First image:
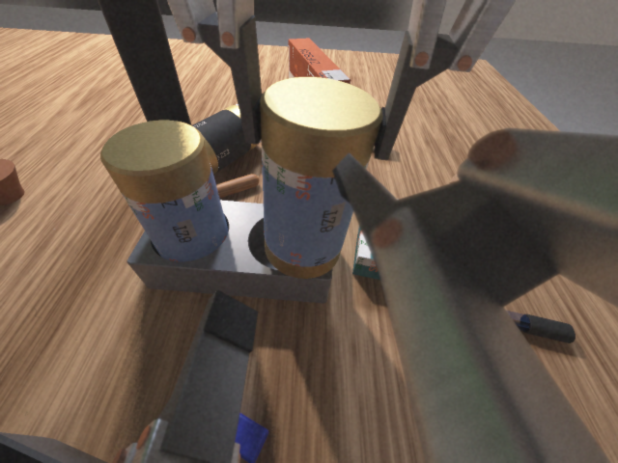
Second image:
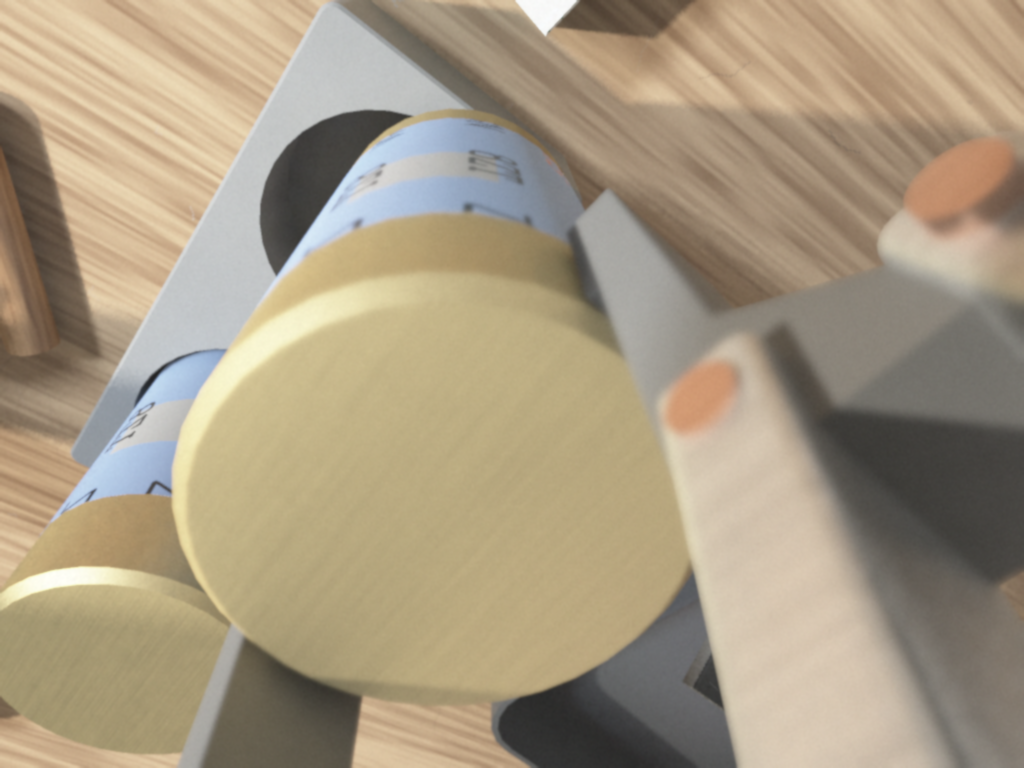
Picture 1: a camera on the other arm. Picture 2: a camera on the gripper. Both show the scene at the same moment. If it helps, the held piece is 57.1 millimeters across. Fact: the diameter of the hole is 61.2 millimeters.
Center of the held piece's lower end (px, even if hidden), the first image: x=302, y=247
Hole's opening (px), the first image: x=285, y=238
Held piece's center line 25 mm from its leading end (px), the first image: x=305, y=225
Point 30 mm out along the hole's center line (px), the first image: x=285, y=212
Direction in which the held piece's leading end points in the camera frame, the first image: [-0.10, 0.65, 0.75]
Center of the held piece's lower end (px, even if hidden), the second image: x=459, y=232
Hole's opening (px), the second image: x=383, y=236
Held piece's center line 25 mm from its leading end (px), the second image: x=458, y=266
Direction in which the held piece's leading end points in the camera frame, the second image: [-0.06, -0.48, 0.88]
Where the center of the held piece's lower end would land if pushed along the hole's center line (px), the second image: x=459, y=222
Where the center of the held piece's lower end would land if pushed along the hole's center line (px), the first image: x=302, y=253

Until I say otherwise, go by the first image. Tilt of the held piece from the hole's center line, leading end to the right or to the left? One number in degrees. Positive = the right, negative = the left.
-3

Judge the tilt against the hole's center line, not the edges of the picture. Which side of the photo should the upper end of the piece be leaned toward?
The left.

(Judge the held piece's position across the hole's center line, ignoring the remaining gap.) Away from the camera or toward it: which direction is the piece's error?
Toward the camera.

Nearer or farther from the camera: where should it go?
farther

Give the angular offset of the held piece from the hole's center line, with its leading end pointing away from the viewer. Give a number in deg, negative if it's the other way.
-1
